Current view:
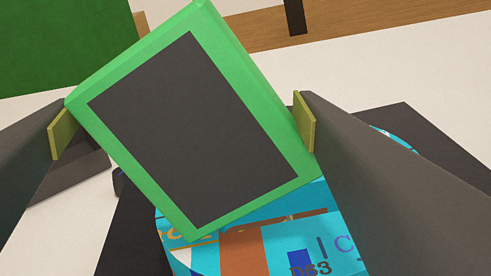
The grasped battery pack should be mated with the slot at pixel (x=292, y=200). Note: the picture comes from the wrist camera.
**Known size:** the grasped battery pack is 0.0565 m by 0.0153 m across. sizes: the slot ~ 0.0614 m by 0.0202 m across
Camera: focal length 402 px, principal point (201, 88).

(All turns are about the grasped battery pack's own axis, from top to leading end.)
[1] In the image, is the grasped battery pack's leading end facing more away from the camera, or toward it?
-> Away
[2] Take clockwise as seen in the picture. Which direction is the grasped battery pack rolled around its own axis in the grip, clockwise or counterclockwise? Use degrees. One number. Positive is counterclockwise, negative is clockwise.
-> -6
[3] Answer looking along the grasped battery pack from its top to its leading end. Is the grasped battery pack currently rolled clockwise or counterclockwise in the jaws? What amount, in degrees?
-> Clockwise, 6°
